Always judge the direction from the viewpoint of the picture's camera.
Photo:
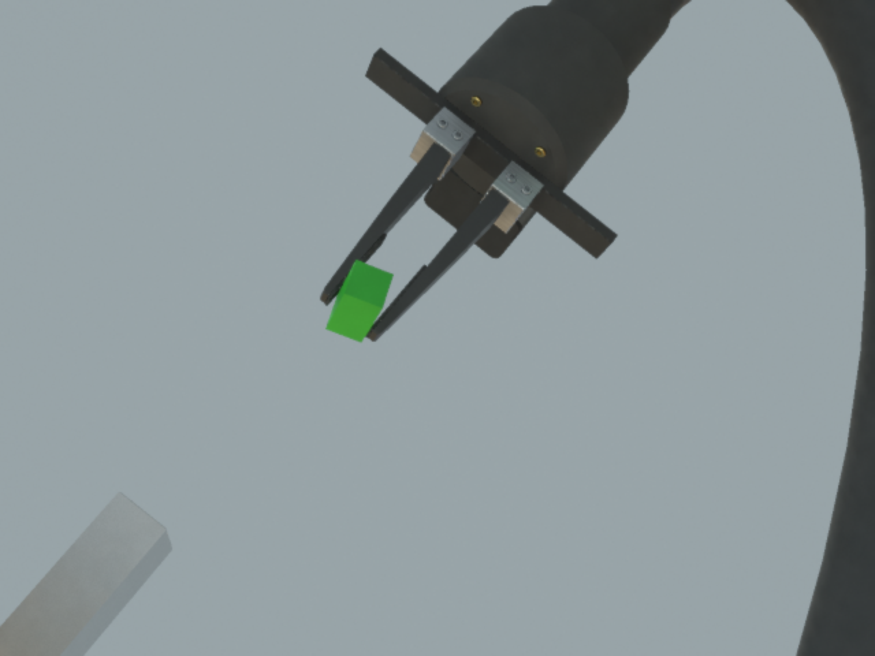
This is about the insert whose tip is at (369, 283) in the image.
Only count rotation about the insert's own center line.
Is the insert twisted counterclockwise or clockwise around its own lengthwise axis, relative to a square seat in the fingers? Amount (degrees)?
Counterclockwise, 19.7 degrees
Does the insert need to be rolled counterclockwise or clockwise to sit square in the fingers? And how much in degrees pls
Clockwise, 19.7 degrees
